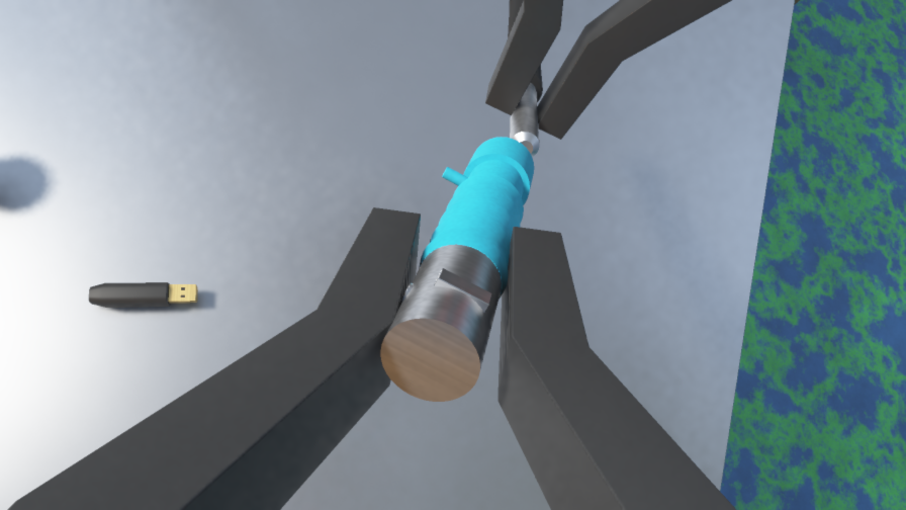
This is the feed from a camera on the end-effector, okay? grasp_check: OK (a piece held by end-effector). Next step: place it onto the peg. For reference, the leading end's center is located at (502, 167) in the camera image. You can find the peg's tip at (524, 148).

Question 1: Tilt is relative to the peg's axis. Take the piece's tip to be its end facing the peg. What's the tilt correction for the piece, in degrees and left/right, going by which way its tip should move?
6° left
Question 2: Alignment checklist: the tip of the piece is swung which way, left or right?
right
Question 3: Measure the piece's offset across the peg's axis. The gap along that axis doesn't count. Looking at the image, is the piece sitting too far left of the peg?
Yes
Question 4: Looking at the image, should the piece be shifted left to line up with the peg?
No
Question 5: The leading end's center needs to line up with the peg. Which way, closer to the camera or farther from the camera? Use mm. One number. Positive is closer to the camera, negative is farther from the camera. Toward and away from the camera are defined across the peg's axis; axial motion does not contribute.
0
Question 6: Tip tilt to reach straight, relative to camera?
8° toward the camera.
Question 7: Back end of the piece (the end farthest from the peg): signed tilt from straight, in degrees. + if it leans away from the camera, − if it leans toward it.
-8°
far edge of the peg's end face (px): (524, 156)
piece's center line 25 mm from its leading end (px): (485, 213)
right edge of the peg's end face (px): (533, 148)
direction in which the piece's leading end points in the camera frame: [0.19, -0.44, 0.88]
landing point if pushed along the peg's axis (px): (503, 146)
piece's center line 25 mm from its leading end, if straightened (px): (499, 230)
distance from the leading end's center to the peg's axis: 5 mm
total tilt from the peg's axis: 10°
